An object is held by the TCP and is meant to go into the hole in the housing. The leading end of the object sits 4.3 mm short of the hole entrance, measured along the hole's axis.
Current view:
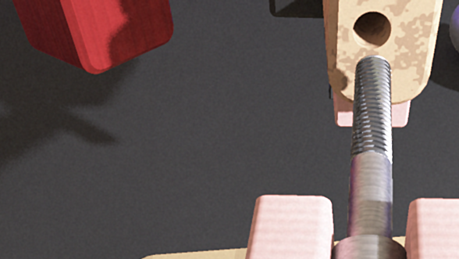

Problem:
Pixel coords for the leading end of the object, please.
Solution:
(373, 68)

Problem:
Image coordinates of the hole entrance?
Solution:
(372, 30)

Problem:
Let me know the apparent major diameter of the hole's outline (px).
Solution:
39 px

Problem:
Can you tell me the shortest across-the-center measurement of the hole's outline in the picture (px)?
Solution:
37 px

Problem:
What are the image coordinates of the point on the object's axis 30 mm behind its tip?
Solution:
(369, 218)

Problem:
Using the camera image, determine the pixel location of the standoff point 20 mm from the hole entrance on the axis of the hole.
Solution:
(386, 93)

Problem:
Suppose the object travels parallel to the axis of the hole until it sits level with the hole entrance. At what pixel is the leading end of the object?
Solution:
(370, 56)

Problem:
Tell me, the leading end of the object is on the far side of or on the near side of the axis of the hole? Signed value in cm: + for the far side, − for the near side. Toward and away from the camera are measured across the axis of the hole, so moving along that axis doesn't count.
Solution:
+0.44

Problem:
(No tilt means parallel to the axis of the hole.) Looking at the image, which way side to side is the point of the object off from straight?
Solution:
Right

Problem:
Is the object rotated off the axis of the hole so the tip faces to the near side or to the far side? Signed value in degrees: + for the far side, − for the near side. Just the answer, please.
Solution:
-9

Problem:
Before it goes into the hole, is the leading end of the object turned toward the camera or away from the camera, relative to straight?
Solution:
toward
